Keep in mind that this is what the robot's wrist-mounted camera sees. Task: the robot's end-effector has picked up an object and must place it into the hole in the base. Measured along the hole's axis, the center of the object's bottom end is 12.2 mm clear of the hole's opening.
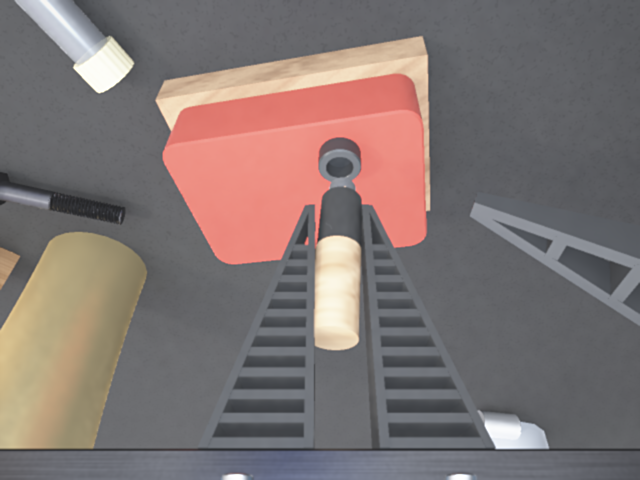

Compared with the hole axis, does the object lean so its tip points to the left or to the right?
right
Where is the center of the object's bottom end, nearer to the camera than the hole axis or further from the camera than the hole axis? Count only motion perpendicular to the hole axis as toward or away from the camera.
nearer
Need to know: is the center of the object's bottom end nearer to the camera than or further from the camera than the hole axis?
nearer
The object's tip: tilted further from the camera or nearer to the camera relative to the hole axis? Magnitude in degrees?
nearer, 3°
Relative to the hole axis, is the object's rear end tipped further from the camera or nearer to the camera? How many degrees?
further, 3°
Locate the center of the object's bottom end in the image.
(342, 186)
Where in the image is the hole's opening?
(339, 168)
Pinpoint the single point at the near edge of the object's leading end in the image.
(342, 177)
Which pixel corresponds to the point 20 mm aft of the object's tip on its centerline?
(338, 248)
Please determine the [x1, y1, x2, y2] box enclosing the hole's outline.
[326, 157, 353, 178]
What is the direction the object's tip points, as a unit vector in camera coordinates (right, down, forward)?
[0.08, -0.78, 0.62]
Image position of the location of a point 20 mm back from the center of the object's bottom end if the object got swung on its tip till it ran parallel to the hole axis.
(343, 245)
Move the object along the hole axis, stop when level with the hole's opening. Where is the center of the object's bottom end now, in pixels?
(342, 157)
